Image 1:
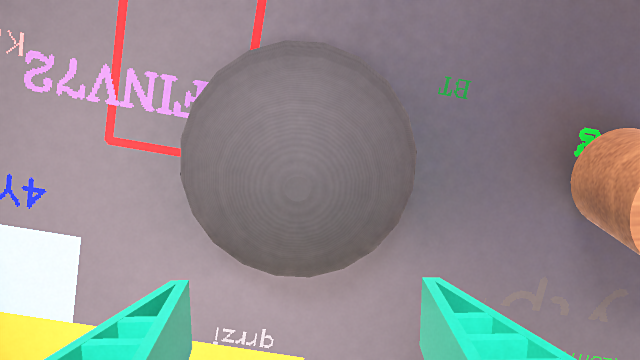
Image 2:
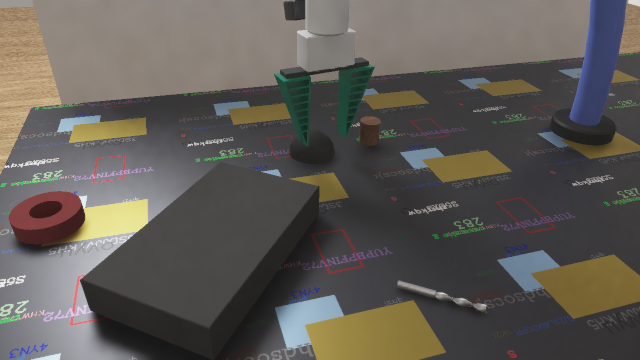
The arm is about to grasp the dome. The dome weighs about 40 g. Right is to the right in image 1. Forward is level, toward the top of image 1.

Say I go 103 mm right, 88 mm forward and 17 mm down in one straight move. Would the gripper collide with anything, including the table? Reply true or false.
true
